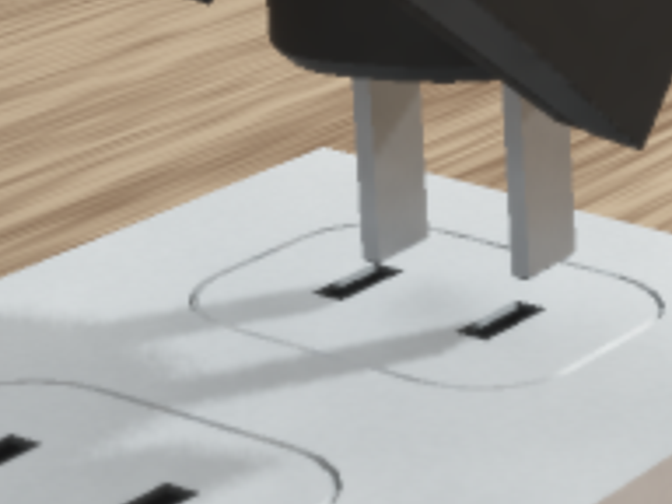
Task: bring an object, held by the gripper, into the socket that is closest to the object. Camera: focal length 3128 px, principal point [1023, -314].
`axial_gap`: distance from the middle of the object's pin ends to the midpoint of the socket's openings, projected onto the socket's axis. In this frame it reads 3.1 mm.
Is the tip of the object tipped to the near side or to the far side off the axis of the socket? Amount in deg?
4° to the near side
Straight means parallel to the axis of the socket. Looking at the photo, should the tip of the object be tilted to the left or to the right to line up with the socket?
To the left.
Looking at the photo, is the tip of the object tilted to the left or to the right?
To the right.
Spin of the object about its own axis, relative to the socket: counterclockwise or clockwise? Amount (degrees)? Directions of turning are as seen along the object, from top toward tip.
3° counterclockwise
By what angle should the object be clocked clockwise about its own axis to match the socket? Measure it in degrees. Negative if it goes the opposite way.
3
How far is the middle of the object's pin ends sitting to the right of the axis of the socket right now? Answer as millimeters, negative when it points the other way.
2.8
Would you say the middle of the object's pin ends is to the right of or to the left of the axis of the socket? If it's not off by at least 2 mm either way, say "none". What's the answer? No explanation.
right
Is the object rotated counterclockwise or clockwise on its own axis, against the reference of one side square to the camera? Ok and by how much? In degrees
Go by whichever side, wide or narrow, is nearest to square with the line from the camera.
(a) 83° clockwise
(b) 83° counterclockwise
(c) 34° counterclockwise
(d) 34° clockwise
d
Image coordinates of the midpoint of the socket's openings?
[429, 300]
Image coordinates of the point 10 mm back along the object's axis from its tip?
[462, 126]
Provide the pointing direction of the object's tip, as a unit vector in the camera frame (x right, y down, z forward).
[0.03, 0.99, 0.12]
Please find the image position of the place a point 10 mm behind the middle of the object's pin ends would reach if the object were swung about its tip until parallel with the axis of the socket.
[475, 128]
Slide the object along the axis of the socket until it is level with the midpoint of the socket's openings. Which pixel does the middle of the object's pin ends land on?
[467, 300]
